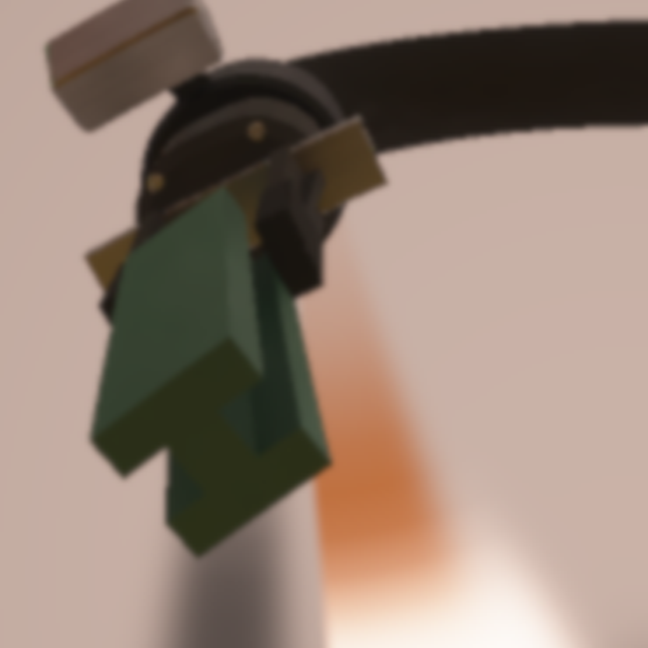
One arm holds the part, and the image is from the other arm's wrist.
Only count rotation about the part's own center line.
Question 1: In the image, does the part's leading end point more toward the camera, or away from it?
toward

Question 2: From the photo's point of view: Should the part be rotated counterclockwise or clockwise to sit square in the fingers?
clockwise
